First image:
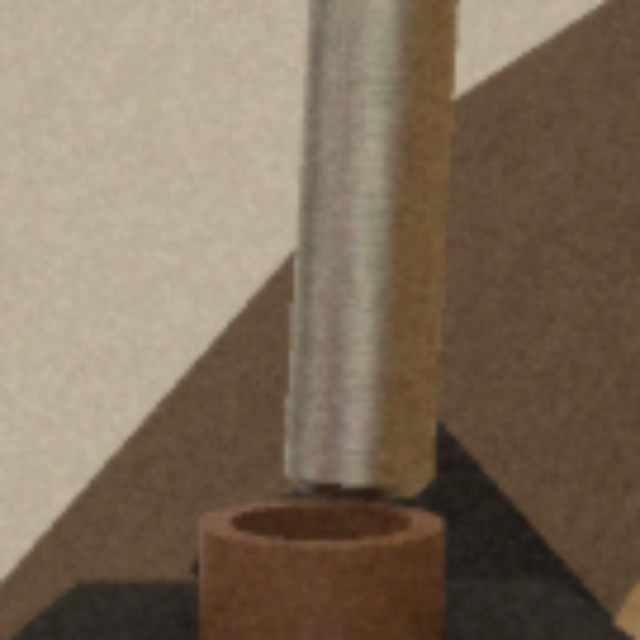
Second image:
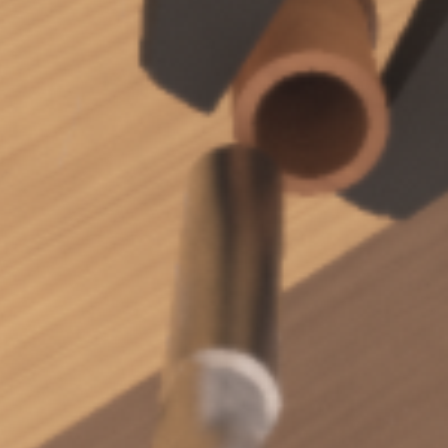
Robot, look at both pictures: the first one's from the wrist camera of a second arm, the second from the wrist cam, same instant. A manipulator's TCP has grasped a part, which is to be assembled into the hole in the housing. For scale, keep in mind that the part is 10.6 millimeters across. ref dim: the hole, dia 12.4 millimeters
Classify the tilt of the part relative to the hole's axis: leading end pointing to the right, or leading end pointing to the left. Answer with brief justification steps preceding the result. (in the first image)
Leading end at (357, 489)
30 mm back along its center line: (380, 68)
If it were straight, that would be at (359, 67)
The difference has a component of 21.1 px to the right
At about 14.21 px/mm, that's 21.1 / 14.21 = 1.5 mm
Its rear end leans asin(1.5 / 30) = 3° that way, so its leading end points to the left
Answer: Left

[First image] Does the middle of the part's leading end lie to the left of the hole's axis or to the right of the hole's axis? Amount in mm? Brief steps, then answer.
Leading end at (357, 489), hole at (321, 522)
Gap along the axis ≈ 0.4 mm
Pushed straight in, it lands at (357, 494)
Its miss has a component of 36.1 px to the right
Scale that way ≈ 14.46 px/mm
Offset = 36.1 / 14.46 = 2.5 mm
Answer: Right, 2.5 mm

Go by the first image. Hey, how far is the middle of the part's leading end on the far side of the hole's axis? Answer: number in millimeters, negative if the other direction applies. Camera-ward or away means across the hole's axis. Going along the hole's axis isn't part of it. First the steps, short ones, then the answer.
The first image: leading end at (357, 489), hole at (321, 522)
The second image: leading end at (235, 185), hole at (310, 125)
Let g be the gap along the axis, d the offset away from the first image's camera, and s the offset to the right in the first image
s ≈ 2.5 mm
In the first image it looks 2.3 mm out along the axis: 0.98 g + 0.19 d = 2.3
In the second image it looks -8.8 mm across the axis (right is positive): -0.7 d - 0.72 s = -8.8
Solving: g = 0.4 mm, d = 10.0 mm
Answer: +10.0
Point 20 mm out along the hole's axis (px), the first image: (322, 224)
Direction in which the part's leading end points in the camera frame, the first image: [-0.05, 1.00, 0.06]
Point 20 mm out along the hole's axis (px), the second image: (321, 202)
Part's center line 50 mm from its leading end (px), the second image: (218, 413)
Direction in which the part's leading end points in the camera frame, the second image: [0.06, -0.44, 0.89]
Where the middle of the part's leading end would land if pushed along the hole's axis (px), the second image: (235, 184)

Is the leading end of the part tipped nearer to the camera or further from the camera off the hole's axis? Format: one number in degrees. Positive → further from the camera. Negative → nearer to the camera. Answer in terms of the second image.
+1

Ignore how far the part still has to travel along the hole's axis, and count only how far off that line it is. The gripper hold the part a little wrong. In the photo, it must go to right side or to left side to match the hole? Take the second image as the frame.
Right side

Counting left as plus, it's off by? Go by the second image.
8.5 mm

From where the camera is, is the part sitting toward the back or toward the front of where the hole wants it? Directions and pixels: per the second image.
back
